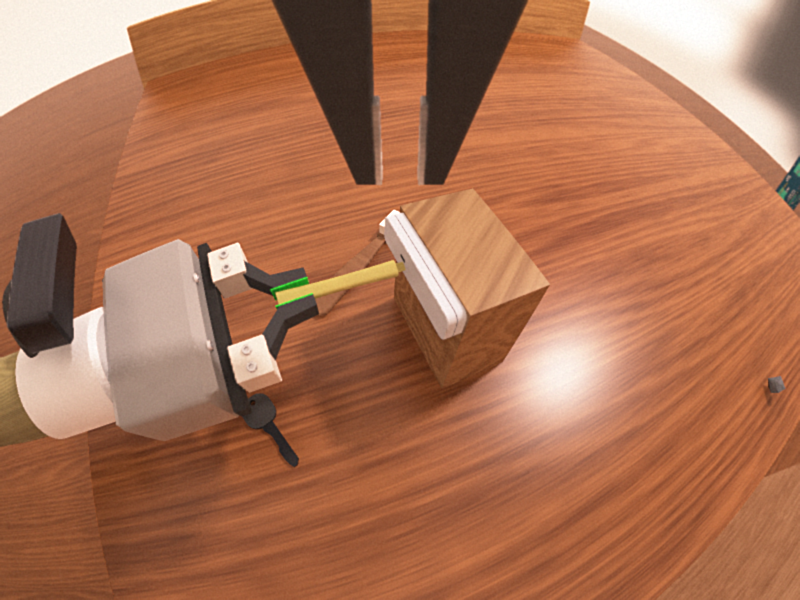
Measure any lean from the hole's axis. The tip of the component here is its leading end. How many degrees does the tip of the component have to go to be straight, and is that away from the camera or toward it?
3°, toward the camera
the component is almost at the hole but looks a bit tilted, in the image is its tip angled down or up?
its tip is angled down.
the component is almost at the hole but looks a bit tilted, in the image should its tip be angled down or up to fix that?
its tip should be angled up.
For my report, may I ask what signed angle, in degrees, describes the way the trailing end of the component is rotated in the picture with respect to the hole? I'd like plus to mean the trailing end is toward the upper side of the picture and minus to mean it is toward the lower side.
+2°
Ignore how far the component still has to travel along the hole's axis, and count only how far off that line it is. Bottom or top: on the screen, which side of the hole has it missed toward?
bottom
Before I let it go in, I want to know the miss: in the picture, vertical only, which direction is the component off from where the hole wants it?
Down
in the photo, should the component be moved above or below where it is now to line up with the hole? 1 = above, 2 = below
1
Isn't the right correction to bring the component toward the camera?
No
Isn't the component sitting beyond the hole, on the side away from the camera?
No
